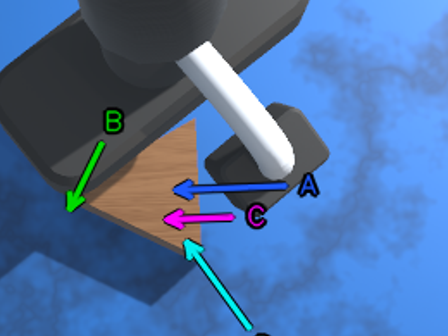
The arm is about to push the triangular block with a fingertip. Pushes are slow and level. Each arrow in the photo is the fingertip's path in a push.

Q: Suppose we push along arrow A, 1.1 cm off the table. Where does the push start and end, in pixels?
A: From (285, 185) to (176, 190)

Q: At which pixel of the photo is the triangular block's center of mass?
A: (153, 193)

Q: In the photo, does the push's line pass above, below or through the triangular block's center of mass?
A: Through it

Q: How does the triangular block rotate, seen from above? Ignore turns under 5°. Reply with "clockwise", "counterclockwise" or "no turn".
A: no turn
